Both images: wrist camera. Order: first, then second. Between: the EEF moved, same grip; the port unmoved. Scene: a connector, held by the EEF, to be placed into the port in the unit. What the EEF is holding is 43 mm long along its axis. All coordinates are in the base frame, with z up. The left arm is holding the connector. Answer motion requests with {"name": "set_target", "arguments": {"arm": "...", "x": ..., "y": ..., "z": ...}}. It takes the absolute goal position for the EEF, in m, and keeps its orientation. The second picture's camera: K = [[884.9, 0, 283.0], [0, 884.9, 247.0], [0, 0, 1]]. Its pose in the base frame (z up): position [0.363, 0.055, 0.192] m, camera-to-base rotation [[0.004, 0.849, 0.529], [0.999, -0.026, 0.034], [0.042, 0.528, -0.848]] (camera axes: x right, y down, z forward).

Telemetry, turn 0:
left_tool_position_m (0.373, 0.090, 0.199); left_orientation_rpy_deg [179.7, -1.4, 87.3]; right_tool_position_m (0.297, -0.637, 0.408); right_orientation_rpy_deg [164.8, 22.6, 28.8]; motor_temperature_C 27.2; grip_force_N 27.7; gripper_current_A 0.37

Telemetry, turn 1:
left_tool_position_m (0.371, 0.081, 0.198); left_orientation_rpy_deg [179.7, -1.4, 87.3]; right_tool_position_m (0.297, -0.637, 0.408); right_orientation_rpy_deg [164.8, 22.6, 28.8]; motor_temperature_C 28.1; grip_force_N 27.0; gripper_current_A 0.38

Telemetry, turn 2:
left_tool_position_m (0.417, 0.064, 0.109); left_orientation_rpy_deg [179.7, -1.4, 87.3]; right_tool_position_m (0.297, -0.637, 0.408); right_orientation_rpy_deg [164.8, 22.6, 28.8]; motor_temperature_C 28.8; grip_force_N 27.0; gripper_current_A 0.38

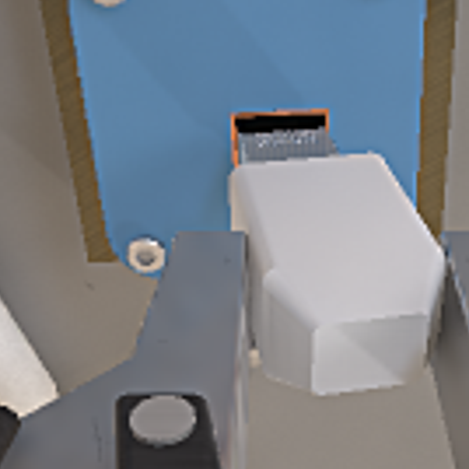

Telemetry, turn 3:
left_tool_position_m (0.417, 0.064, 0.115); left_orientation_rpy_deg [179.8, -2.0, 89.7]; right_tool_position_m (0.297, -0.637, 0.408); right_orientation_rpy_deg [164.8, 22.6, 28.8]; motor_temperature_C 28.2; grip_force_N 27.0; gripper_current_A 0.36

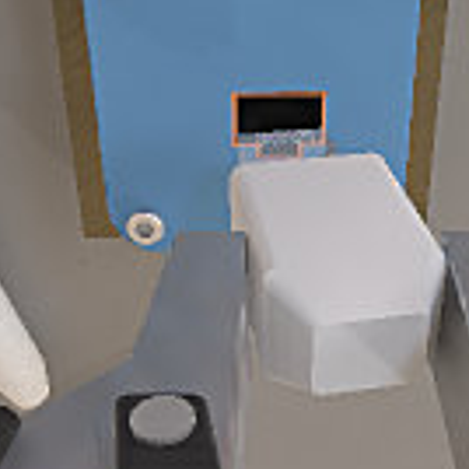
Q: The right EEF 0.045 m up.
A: {"name": "set_target", "arguments": {"arm": "right", "x": 0.297, "y": -0.637, "z": 0.453}}
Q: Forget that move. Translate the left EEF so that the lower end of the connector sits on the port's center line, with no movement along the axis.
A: {"name": "set_target", "arguments": {"arm": "left", "x": 0.416, "y": 0.064, "z": 0.115}}
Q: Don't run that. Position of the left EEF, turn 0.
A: (0.373, 0.090, 0.199)
